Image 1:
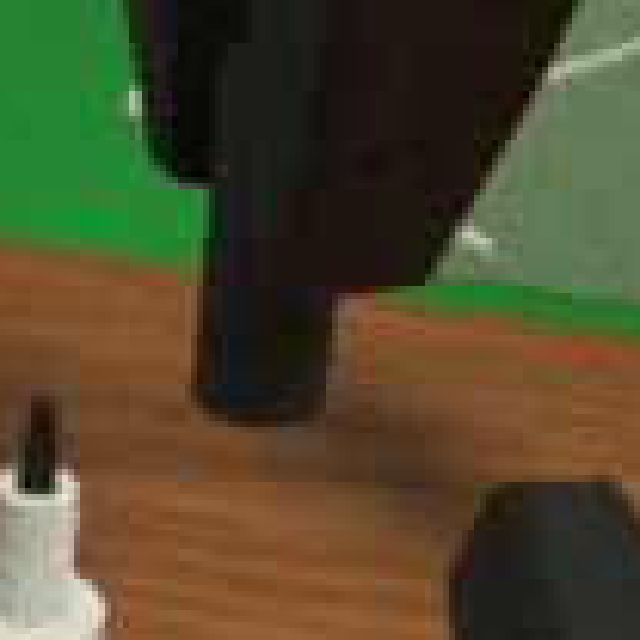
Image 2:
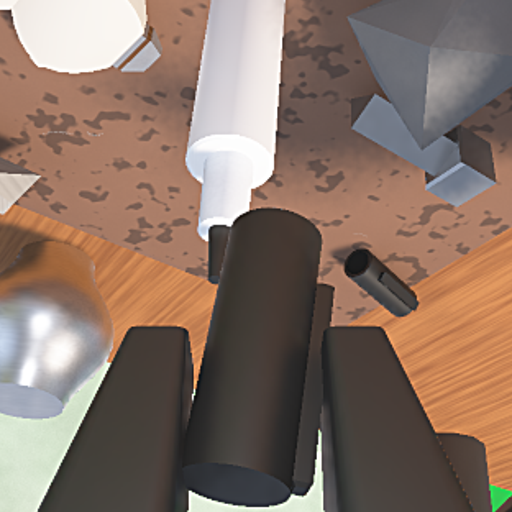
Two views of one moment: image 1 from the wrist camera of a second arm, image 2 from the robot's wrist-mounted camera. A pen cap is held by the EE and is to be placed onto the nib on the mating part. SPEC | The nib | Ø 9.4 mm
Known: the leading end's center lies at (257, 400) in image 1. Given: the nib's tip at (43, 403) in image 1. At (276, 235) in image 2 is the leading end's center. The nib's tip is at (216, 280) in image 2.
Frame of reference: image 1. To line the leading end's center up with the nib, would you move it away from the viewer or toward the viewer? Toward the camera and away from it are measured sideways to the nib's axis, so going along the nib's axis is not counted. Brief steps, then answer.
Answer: Image 1: leading end at (257, 400), nib at (43, 403)
Image 2: leading end at (276, 235), nib at (216, 280)
Let g be the gap along the axis, d the offset away from image 1's camera, and s the offset to the right in image 1
s ≈ 21.3 mm
In image 1 it looks 1.9 mm out along the axis: 0.87 g + 0.49 d - 0.03 s = 1.9
In image 2 it looks 8.0 mm across the axis (right is positive): -0.94 d + 0.34 s = 8.0
Solving: g = 3.4 mm, d = -0.8 mm
Final answer: away
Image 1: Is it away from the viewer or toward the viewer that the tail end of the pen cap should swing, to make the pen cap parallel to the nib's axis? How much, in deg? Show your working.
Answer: Leading end at (257, 400)
10 mm back along its center line: (267, 307)
If it were straight, that would be at (269, 311)
The difference has a component of 3.9 px away from the viewer
At about 4.48 px/mm, that's 3.9 / 4.48 = 0.9 mm
Its tail end leans asin(0.9 / 10) = 5° that way, so its leading end points toward the viewer
Final answer: 5° toward
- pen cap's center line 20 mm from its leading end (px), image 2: (255, 357)
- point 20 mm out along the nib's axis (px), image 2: (203, 392)
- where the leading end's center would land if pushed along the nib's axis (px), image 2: (277, 216)
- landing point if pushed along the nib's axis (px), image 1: (253, 428)
